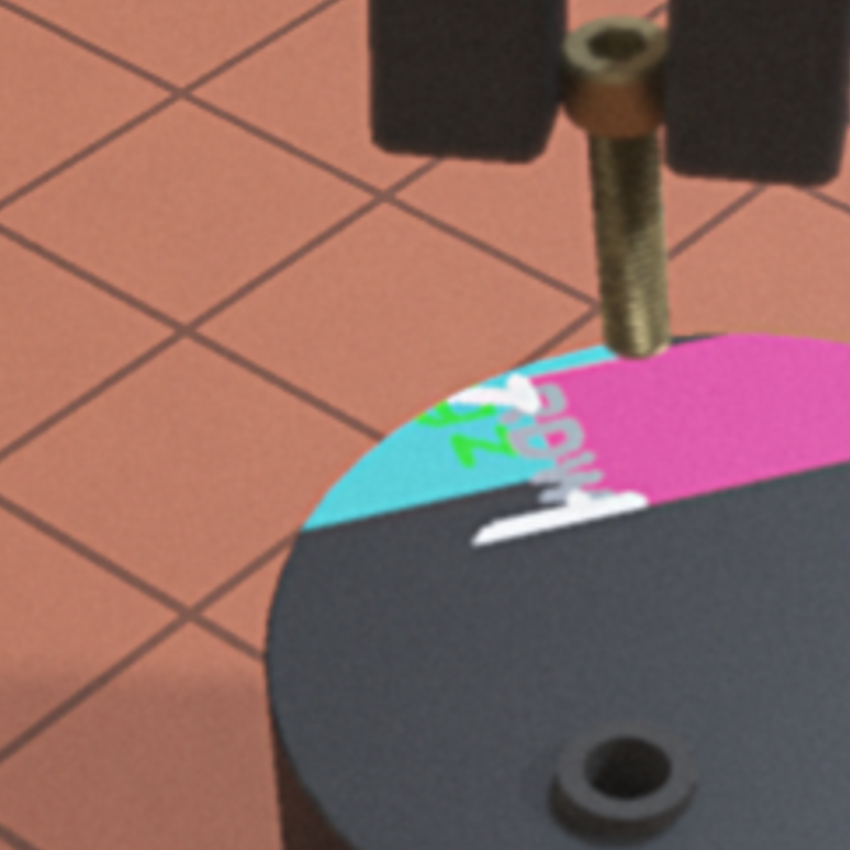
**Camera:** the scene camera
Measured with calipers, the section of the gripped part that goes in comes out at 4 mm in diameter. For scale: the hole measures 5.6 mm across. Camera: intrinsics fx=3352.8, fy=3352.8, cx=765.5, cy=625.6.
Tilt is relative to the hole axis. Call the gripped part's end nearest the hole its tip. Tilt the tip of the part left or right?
Left
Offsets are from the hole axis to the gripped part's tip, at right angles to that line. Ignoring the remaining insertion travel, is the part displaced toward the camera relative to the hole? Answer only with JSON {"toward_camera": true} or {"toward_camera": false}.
{"toward_camera": false}
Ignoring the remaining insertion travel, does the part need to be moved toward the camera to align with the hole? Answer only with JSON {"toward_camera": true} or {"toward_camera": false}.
{"toward_camera": true}
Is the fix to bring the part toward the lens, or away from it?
Toward the lens, 4 mm.
